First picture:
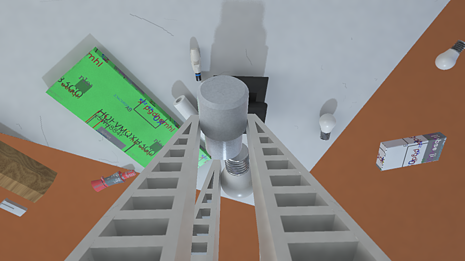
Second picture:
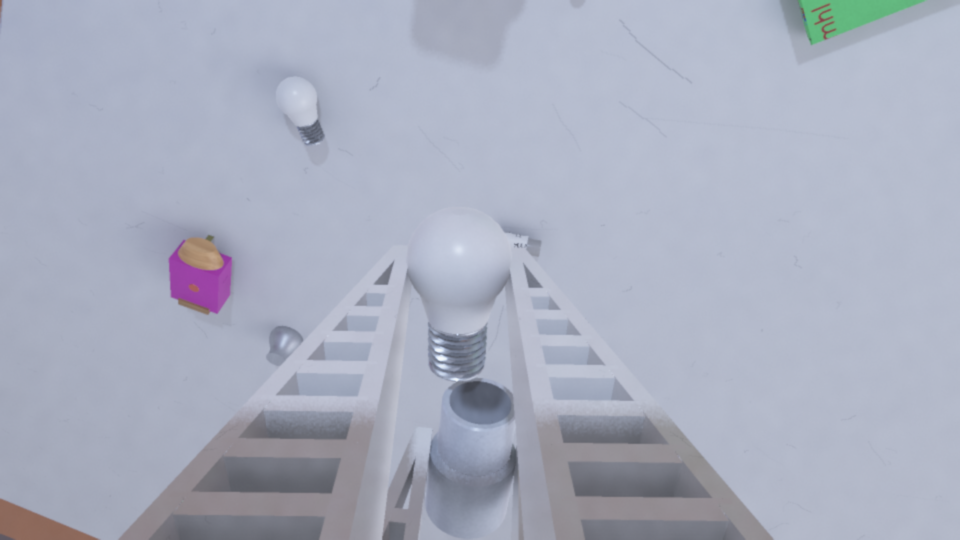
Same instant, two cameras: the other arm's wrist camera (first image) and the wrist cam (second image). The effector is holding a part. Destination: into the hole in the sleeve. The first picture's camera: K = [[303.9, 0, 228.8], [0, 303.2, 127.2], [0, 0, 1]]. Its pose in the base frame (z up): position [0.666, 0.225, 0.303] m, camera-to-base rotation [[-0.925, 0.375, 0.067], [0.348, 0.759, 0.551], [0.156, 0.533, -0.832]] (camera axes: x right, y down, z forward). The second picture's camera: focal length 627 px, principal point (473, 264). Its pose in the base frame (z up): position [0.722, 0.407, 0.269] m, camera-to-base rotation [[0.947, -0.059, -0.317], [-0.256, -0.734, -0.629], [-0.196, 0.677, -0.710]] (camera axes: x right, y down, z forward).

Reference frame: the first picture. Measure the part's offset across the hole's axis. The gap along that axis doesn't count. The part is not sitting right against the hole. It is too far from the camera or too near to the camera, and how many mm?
Too far from the camera, by 3 mm.
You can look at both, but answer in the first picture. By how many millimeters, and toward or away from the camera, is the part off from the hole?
3 mm away from the camera.
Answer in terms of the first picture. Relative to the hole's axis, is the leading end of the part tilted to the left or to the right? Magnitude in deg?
Left, 4°
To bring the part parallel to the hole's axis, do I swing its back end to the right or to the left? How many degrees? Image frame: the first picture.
Left, 4°
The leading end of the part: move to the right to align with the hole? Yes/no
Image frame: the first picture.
No
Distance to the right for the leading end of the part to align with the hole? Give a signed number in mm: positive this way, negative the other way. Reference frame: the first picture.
-6
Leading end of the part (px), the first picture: (236, 150)
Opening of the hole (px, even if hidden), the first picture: (223, 145)
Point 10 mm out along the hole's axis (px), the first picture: (224, 159)
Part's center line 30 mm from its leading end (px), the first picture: (239, 185)
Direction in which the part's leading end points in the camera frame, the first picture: [-0.07, -0.67, -0.74]
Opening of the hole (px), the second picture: (480, 401)
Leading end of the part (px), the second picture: (456, 364)
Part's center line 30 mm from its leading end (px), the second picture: (459, 234)
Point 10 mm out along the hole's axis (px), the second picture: (485, 364)
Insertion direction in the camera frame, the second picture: [-0.10, 0.86, 0.50]
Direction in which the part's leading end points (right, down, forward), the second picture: [-0.03, 0.87, 0.49]
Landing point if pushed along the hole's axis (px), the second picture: (453, 390)
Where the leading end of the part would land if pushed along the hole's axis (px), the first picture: (236, 141)
